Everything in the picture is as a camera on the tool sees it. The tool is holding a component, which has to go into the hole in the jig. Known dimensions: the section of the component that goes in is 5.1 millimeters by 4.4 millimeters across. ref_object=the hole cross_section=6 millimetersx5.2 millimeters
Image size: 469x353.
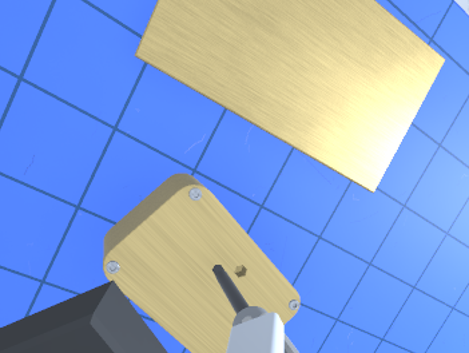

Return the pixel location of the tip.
(217, 269)
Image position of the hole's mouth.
(240, 271)
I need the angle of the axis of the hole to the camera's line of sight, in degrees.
25°
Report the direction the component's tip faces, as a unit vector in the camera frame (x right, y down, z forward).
[-0.29, -0.27, 0.92]
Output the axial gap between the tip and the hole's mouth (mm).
1.7 mm
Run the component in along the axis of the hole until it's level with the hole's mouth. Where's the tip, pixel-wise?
(216, 268)
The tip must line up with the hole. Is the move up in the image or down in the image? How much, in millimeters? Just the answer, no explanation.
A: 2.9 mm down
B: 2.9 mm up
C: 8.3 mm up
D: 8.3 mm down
A
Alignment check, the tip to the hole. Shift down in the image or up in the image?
down
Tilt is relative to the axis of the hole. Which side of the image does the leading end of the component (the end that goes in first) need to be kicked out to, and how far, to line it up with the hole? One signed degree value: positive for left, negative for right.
3°
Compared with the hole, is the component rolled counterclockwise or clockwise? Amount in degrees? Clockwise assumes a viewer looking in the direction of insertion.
Can't tell exactly from this view: somewhere between 24° clockwise and 6° counterclockwise. I'd look again from closer, or from another side.
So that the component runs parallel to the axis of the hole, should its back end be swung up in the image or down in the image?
down
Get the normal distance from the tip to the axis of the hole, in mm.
11.2 mm
